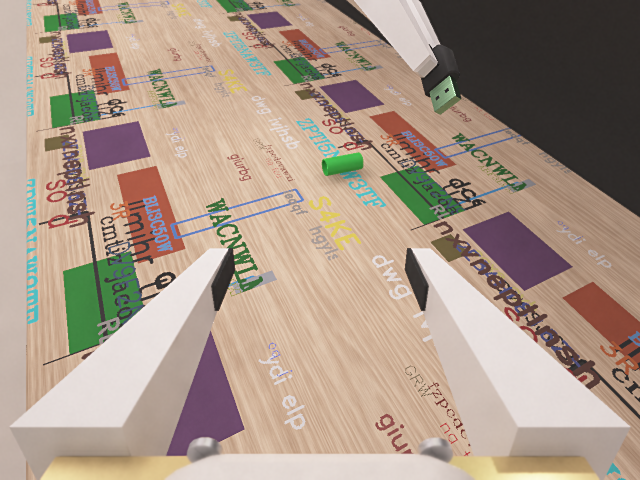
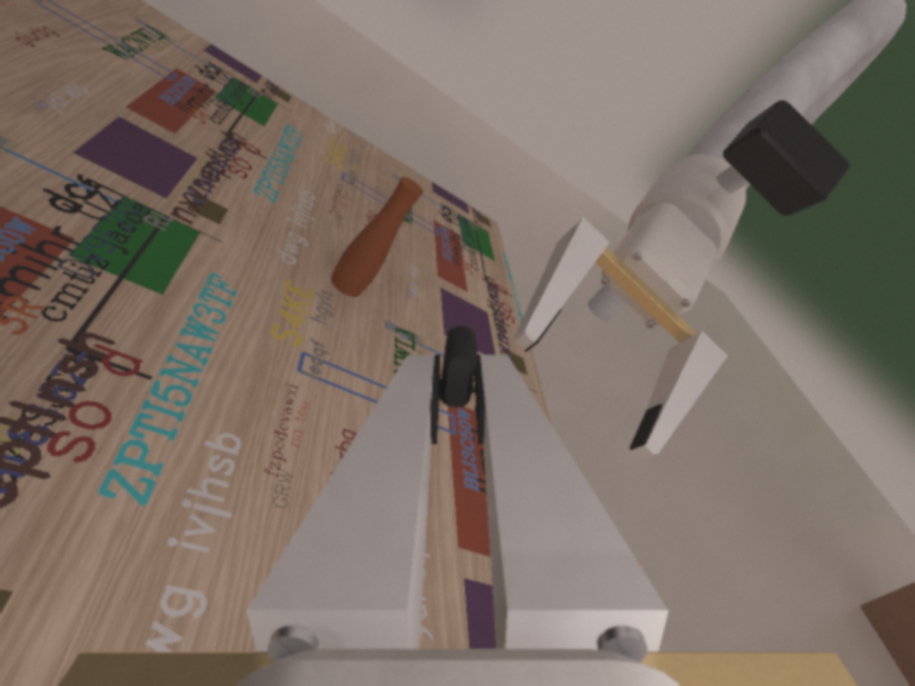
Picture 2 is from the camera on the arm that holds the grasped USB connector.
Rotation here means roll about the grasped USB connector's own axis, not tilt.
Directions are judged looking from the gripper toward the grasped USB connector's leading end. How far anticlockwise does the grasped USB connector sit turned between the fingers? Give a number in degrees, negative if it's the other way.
-7
